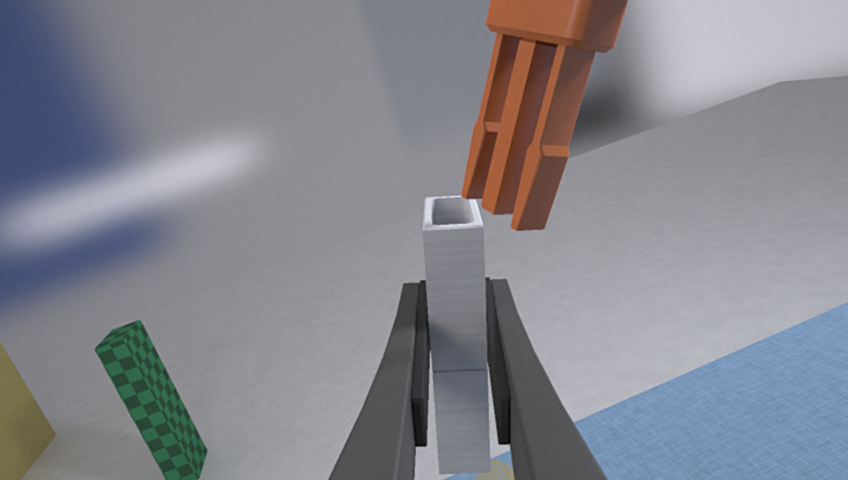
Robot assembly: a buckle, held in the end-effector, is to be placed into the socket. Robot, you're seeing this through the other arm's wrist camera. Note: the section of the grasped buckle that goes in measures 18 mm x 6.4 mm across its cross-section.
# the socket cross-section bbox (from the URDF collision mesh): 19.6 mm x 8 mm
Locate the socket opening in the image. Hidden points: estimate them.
[451, 209]

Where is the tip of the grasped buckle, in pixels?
[500, 211]

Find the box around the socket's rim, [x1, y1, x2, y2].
[430, 196, 475, 225]

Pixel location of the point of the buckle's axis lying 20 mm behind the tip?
[529, 96]

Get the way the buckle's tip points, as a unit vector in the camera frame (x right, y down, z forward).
[-0.18, 0.91, 0.37]

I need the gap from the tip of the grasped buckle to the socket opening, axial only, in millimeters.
2.5

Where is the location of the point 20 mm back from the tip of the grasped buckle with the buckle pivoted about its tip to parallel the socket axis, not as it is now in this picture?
[498, 93]

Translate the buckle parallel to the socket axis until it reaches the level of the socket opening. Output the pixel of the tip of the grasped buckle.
[500, 225]

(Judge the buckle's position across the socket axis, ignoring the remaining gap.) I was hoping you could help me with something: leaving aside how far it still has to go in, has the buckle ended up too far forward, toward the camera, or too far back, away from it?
forward

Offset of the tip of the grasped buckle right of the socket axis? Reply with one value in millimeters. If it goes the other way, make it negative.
9.1

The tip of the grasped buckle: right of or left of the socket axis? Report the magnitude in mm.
9.1 mm right

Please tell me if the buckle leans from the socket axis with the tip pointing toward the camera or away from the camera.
away

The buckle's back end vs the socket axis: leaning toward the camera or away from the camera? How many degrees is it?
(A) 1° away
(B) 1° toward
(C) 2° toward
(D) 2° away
C

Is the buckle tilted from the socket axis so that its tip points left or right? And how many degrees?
14° left

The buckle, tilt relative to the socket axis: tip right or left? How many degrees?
14° left

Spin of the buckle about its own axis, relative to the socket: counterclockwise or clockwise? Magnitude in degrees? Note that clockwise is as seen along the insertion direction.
32° counterclockwise

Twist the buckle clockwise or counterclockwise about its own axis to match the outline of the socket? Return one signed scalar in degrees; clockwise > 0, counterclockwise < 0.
32
